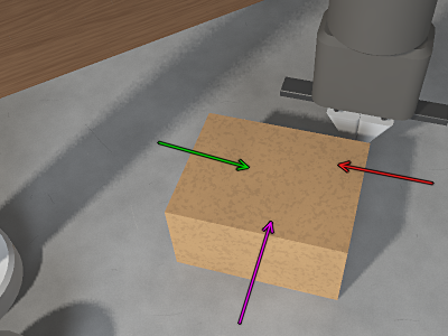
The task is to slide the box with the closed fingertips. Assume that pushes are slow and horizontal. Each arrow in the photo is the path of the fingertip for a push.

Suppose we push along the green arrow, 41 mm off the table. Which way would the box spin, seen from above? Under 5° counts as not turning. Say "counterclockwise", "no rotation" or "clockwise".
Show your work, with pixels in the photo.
The push goes from [158, 142] to [247, 167].
In the photo, it goes mostly right.
The center of mass is at [271, 203]. Projected to the push's height, it's at [271, 195].
The push's line passes above the center of mass.
Pushing right, above the center of mass, turns it clockwise.
Answer: clockwise
